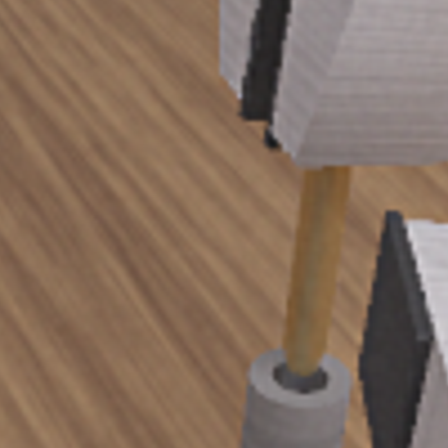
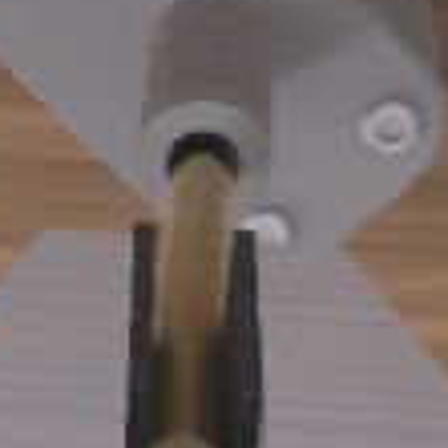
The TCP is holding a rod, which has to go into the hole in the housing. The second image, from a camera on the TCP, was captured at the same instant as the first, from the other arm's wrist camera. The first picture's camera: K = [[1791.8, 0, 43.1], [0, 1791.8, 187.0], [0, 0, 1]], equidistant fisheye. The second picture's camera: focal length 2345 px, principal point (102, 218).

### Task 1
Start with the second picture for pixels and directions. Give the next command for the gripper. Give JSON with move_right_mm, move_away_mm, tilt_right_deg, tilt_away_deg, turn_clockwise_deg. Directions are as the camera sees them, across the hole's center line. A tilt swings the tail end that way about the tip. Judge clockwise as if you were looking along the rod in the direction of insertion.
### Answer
{"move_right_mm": 0.0, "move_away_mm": 0.0, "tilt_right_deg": 0, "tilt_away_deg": 0, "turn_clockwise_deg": 0}
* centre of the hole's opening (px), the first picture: (300, 376)
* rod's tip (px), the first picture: (301, 366)
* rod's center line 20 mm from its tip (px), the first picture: (326, 181)
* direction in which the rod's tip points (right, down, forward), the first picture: [-0.03, 0.87, 0.50]
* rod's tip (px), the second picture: (202, 171)
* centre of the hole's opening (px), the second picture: (203, 165)
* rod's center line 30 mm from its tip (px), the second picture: (188, 373)
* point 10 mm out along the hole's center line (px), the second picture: (198, 224)
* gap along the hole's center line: 1.1 mm
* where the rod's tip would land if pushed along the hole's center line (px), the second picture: (203, 165)
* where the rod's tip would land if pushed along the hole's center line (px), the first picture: (300, 376)
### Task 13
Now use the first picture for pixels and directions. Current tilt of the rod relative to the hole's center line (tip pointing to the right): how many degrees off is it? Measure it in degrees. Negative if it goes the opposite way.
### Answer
0
